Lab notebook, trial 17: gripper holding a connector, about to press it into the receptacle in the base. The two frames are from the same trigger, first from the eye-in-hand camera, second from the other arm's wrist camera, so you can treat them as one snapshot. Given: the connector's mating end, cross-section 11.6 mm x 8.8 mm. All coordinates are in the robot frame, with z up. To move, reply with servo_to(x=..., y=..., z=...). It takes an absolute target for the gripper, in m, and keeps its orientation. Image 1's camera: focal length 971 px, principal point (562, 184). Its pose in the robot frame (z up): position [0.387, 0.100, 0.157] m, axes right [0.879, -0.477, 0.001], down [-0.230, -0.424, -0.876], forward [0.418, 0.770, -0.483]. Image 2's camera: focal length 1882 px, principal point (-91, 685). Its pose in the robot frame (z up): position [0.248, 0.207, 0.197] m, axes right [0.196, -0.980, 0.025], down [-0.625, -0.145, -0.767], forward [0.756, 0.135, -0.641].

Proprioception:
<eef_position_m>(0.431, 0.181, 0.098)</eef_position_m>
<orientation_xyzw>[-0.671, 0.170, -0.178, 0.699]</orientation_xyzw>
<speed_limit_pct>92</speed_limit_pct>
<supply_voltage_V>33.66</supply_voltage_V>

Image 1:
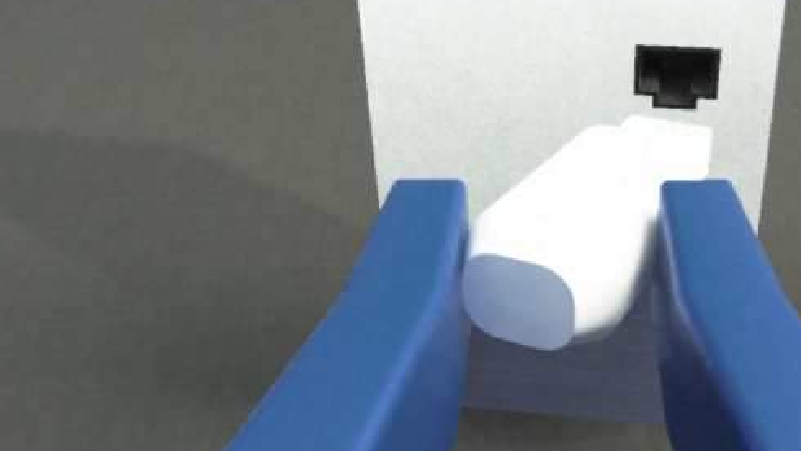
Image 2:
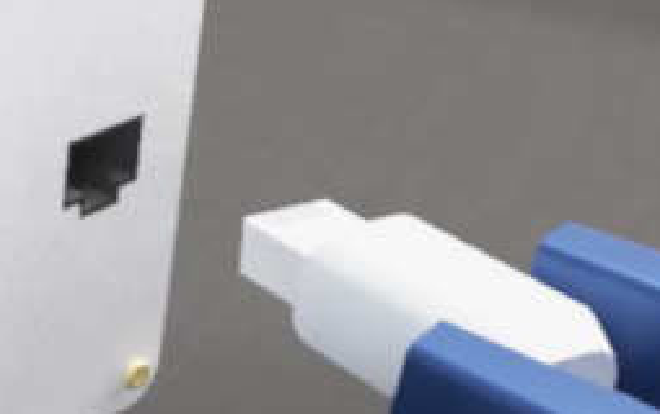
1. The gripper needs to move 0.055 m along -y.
servo_to(x=0.431, y=0.126, z=0.098)

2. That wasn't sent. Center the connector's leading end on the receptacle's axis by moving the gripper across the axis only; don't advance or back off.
servo_to(x=0.431, y=0.181, z=0.097)
